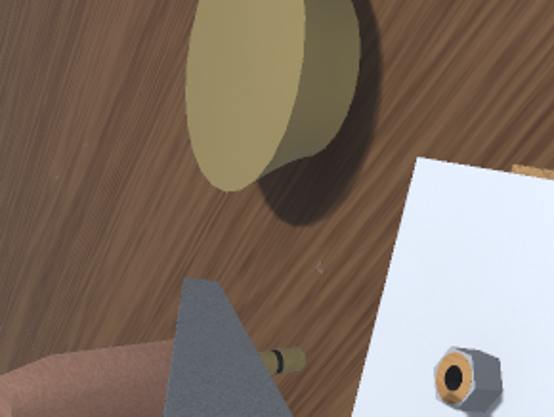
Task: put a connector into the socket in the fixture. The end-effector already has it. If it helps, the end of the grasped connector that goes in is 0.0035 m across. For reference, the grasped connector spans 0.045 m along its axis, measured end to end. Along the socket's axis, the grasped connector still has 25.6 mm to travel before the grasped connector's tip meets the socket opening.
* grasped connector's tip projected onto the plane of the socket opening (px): (437, 372)
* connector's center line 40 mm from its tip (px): (42, 396)
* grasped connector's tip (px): (301, 358)
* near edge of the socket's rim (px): (462, 379)

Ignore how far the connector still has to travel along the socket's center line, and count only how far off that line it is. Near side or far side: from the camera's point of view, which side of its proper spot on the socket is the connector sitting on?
Far side

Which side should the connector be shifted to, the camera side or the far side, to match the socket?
The camera side, 4 mm.

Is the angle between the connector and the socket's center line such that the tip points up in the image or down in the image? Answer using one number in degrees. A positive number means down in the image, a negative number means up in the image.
-12

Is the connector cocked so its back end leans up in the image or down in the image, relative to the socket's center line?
down
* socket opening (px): (453, 378)
